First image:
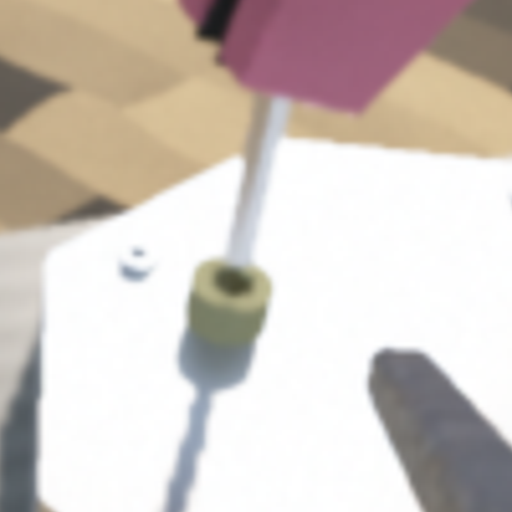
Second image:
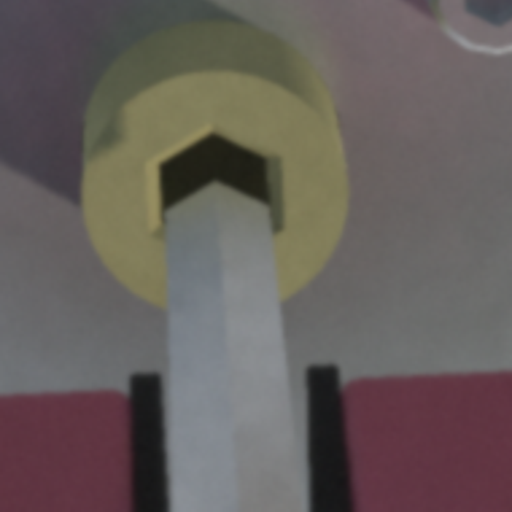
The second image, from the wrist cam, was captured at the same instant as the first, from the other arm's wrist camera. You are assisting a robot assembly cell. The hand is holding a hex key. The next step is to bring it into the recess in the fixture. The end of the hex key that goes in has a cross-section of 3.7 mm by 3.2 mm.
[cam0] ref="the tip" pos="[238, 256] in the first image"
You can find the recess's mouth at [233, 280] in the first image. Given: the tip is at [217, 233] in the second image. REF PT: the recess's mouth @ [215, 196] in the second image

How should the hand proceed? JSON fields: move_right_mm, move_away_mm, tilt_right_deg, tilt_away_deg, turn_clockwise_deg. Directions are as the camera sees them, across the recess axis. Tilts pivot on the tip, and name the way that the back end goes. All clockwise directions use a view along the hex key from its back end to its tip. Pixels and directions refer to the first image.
{"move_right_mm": 0.0, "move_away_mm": 0.0, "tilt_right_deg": 0, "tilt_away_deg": 0, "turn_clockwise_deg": 0}
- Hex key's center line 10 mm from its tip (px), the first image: [256, 172]
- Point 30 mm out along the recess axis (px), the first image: [289, 16]
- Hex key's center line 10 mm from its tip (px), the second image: [228, 383]
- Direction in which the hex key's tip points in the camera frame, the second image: [0.00, -0.26, 0.97]
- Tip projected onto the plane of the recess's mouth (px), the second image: [215, 194]
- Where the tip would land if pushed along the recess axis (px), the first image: [232, 281]
